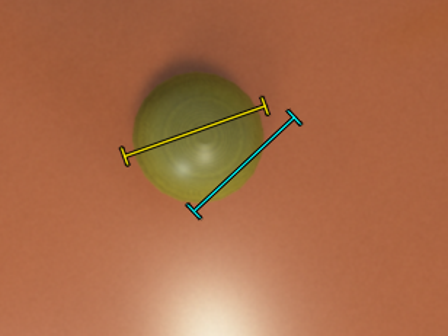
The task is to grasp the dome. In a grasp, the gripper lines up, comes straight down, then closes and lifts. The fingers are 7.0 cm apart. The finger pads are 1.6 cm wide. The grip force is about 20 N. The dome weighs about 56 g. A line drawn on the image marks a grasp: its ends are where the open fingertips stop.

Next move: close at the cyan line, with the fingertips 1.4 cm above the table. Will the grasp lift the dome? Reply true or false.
false
